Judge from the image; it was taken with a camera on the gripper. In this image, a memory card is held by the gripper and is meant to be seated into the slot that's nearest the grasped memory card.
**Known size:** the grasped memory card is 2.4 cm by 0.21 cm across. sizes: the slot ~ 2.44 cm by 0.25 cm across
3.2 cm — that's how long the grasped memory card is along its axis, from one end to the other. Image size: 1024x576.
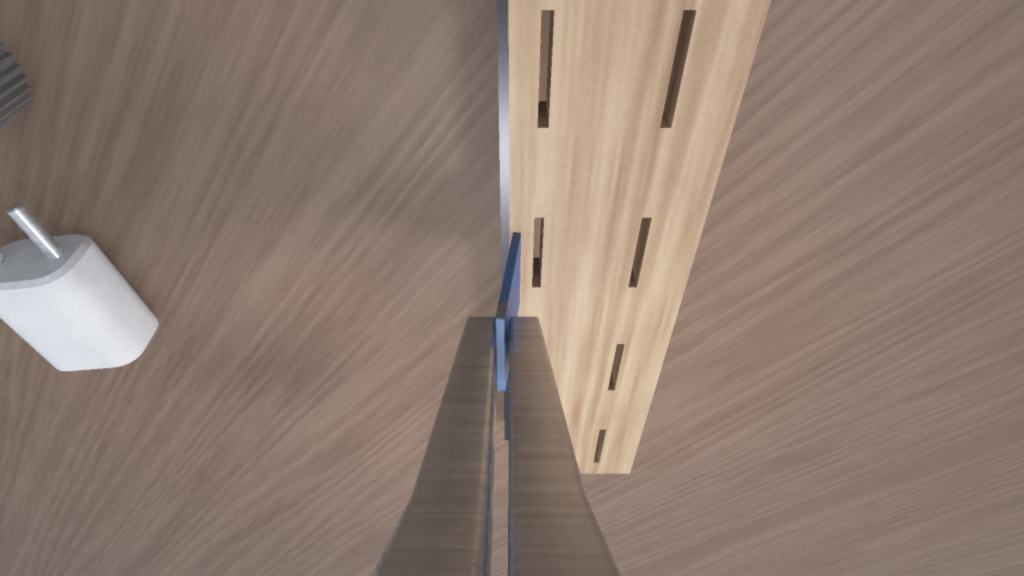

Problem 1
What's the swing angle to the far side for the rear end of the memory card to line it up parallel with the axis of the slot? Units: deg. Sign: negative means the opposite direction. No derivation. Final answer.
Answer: +4

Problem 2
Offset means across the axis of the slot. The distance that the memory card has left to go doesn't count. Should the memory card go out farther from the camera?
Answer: No

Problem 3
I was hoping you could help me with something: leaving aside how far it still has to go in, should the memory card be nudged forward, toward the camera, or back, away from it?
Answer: forward

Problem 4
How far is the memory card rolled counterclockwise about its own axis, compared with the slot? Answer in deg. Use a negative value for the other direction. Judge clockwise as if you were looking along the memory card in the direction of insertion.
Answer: 0

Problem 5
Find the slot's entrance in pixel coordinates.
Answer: x=537, y=254

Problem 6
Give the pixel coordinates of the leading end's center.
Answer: x=516, y=268

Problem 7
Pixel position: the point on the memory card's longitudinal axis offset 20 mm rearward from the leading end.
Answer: x=507, y=320

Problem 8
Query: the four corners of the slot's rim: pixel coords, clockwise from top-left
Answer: x=534, y=217, x=544, y=217, x=540, y=287, x=531, y=287

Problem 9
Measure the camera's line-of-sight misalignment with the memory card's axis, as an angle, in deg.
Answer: 39 degrees

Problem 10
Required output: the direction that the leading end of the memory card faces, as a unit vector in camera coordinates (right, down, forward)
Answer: [0.12, -0.65, 0.75]

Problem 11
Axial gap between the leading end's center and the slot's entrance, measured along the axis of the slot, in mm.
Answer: 0.9 mm

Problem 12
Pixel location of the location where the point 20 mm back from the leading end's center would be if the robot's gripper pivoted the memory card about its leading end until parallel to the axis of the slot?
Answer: x=517, y=323

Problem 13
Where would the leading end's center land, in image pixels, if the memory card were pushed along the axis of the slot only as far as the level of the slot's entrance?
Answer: x=516, y=266
